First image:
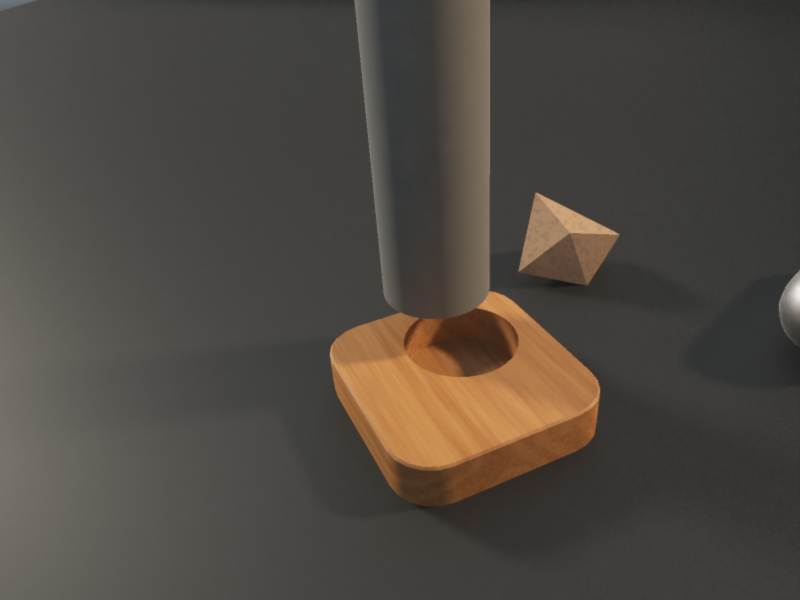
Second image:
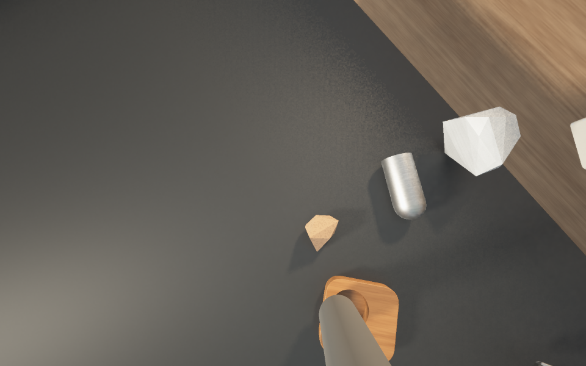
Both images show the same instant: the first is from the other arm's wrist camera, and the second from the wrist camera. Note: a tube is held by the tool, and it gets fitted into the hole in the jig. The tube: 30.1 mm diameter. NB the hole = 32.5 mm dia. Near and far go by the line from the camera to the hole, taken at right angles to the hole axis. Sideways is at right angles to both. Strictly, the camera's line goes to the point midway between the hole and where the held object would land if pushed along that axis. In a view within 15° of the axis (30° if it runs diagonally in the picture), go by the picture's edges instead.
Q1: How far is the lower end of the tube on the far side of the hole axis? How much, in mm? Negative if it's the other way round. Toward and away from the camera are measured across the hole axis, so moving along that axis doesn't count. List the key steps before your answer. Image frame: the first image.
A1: The first image: tip at (436, 288), hole at (460, 339)
The second image: tip at (338, 315), hole at (349, 310)
Let g be the gap along the axis, d the offset away from the first image's camera, and s the offset to the right in the first image
s ≈ -6.4 mm
In the first image it looks 14.8 mm out along the axis: 0.79 g + 0.61 d + 0.01 s = 14.8
In the second image it looks -0.8 mm out along the axis: 0.35 g - 0.84 d - 0.41 s = -0.8
Solving: g = 11.9 mm, d = 9.0 mm
Answer: 9.0
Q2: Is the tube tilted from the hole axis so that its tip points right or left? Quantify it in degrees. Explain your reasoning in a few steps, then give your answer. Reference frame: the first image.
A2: Tip at (436, 288)
50 mm back along its center line: (428, 118)
If it were straight, that would be at (427, 118)
The difference has a component of 0.0 px right
At about 4.08 px/mm, that's 0.0 / 4.08 = 0.0 mm
Its back end leans asin(0.0 / 50) = 0° that way
Answer: 0 degrees
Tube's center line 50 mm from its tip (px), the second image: (350, 348)
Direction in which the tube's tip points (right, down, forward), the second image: [0.02, 0.18, 0.98]
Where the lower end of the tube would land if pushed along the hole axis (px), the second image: (336, 309)
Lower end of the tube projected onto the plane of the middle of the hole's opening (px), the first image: (437, 321)
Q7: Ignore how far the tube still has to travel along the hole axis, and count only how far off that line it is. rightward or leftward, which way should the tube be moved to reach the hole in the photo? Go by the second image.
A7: rightward
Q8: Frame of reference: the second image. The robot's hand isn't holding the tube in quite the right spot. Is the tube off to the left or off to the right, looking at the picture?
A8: It's off to the left.
